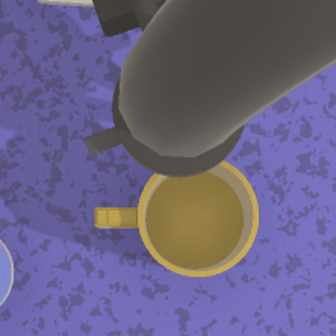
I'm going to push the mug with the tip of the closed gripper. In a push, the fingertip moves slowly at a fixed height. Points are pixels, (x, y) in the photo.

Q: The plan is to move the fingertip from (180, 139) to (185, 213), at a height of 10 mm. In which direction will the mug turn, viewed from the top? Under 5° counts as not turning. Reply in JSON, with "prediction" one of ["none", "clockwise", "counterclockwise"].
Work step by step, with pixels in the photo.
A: In the photo, it goes mostly down.
The center of mass is at (186, 218).
The push's line passes through the center of mass.
Pushing down, through the center of mass, slides it with almost no turn.
Answer: {"prediction": "none"}
